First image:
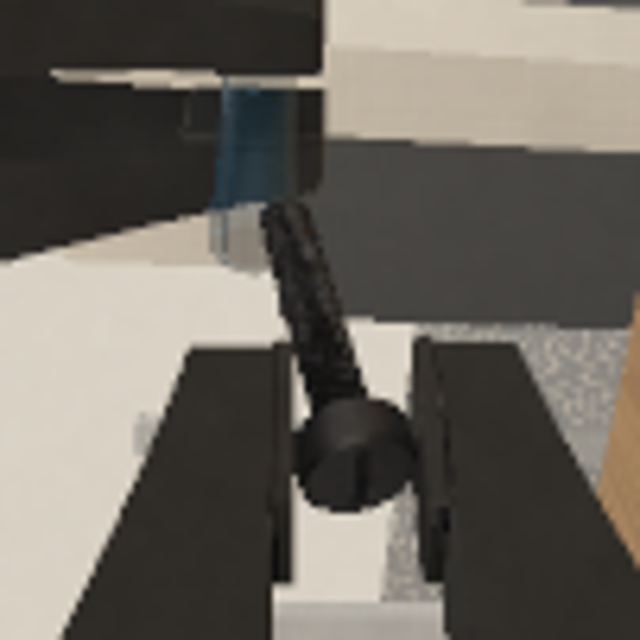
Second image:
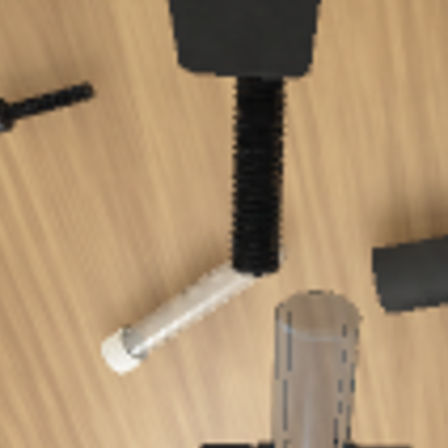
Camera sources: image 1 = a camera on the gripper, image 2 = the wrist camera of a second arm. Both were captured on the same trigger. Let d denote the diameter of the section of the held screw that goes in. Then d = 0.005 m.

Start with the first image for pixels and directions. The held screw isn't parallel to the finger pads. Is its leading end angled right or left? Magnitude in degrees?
11° left

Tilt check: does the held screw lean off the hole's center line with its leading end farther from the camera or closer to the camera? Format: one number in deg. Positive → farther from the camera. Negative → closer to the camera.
0

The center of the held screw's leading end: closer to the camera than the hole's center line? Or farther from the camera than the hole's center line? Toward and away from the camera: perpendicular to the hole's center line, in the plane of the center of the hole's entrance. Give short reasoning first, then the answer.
The first image: leading end at [284, 216], hole at [253, 246]
The second image: leading end at [255, 268], hole at [317, 312]
Let g be the gap along the axis, d the offset away from the first image's camera, and s the offset to the right in the first image
s ≈ 2.9 mm
In the first image it looks -2.9 mm out along the axis: 0.67 g + 0.74 d - 0.01 s = -2.9
In the second image it looks -6.3 mm across the axis (right is positive): 1.0 d - 0.01 s = -6.3
Solving: g = 2.6 mm, d = -6.3 mm
Answer: Closer
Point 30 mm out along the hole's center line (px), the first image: [243, 496]
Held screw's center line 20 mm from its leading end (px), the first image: [330, 372]
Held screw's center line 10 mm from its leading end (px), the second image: [258, 166]
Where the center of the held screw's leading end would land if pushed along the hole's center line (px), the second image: [255, 292]
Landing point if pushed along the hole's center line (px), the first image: [284, 197]

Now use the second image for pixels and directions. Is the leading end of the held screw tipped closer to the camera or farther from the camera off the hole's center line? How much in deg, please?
11° closer

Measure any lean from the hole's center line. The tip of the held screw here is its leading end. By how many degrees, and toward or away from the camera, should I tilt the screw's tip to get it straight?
11 degrees, away from the camera.
